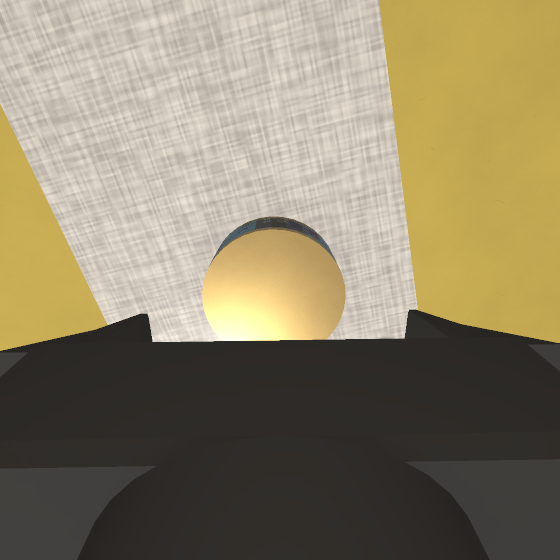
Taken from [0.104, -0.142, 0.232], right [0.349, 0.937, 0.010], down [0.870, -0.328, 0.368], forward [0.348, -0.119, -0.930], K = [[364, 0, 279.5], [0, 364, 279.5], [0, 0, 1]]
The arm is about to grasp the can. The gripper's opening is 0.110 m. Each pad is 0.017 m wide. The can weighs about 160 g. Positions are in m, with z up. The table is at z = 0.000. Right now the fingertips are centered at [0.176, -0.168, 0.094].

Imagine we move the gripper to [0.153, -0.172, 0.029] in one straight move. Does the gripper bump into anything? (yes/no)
no

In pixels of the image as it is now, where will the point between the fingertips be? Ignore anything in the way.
[256, 241]

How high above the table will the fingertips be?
0.029 m

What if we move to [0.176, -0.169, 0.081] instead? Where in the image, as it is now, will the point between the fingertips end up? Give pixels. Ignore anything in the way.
[277, 315]

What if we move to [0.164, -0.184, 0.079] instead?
[237, 301]

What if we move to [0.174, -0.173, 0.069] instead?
[267, 303]

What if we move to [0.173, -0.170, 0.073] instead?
[273, 302]
